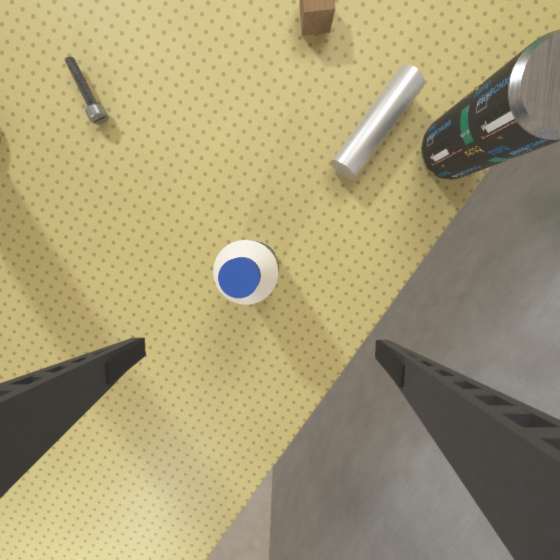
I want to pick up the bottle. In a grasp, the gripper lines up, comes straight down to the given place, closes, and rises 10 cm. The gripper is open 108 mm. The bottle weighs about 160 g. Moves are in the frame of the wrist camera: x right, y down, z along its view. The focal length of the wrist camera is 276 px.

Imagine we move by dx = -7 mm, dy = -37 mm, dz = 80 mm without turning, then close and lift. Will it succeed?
Yes
